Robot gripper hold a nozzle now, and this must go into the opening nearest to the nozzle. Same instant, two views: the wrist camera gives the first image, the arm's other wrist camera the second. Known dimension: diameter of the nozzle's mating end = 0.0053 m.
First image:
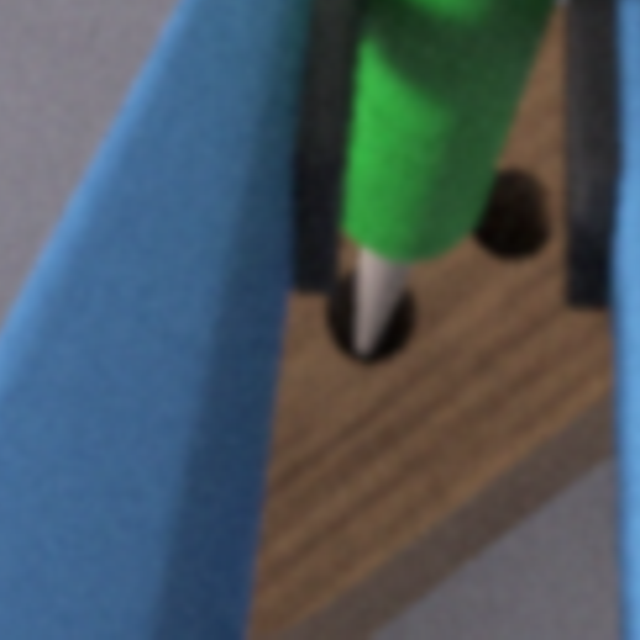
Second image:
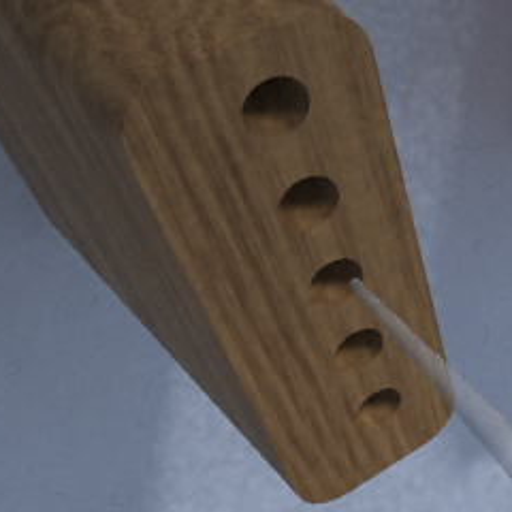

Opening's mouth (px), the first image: (371, 314)
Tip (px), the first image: (363, 345)
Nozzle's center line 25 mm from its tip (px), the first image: (388, 255)
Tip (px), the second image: (353, 281)
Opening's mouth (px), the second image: (309, 203)
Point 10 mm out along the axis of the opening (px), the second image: (360, 254)
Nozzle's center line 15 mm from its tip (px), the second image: (440, 374)
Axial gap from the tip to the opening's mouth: 15.2 mm
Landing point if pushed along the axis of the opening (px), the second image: (272, 201)
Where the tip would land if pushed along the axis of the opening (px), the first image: (367, 376)

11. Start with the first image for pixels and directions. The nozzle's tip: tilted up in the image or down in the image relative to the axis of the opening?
Down

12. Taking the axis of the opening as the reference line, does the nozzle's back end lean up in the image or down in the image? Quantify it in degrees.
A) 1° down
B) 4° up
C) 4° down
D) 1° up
B

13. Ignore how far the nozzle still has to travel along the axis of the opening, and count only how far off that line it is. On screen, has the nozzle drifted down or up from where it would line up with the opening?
Down

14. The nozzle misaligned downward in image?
Yes

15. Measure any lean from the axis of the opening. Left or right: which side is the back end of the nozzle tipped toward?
Right

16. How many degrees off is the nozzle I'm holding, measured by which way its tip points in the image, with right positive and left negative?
-5°

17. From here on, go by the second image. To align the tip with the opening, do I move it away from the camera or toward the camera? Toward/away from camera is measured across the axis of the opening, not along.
Away

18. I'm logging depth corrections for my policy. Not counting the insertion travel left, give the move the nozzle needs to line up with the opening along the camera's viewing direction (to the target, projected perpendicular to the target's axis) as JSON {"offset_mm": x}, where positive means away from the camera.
{"offset_mm": 3.9}
